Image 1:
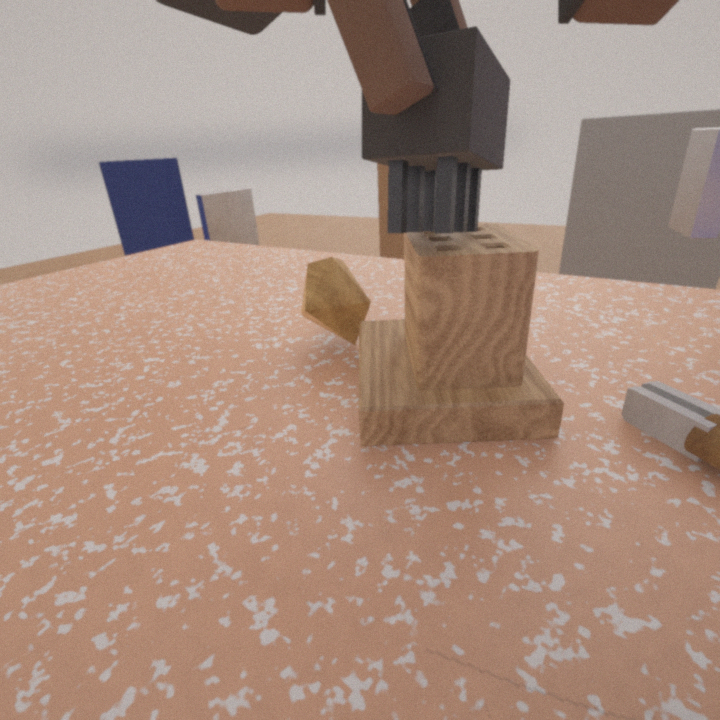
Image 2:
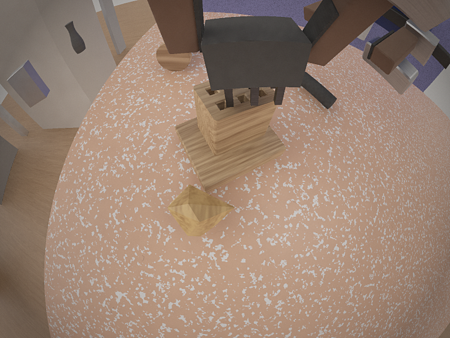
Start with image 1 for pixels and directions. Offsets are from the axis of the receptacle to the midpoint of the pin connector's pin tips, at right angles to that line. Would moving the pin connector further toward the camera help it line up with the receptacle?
No
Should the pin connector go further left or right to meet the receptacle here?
right
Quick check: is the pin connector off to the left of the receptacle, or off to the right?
It's off to the left.
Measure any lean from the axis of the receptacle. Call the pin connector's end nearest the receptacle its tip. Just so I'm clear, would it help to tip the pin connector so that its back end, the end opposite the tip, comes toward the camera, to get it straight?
Yes
